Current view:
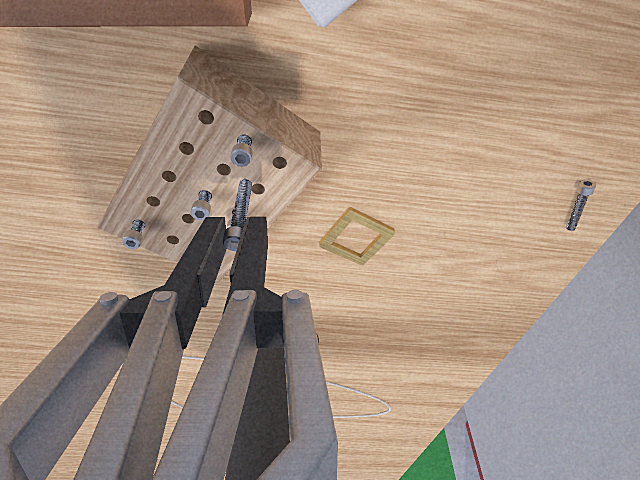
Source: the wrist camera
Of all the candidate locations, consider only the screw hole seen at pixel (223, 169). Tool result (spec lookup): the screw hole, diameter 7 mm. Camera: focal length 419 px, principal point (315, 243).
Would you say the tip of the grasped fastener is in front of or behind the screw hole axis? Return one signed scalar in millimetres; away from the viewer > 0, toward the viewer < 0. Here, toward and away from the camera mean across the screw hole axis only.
-7.8
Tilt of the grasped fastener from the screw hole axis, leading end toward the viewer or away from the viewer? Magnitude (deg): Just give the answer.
5 degrees toward
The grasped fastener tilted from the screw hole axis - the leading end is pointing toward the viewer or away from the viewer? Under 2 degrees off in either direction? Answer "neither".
Toward
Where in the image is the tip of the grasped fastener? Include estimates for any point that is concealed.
(245, 183)
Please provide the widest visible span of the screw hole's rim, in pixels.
15
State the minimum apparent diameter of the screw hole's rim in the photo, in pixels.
11
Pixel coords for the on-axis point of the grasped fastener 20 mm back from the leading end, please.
(240, 213)
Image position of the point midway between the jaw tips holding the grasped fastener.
(237, 231)
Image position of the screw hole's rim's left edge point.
(216, 167)
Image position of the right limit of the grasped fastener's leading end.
(252, 184)
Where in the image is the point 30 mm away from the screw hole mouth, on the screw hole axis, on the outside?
(214, 208)
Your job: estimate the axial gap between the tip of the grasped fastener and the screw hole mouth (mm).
17.3
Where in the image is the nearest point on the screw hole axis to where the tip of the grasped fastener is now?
(218, 190)
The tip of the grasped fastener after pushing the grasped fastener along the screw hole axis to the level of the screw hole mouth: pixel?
(249, 162)
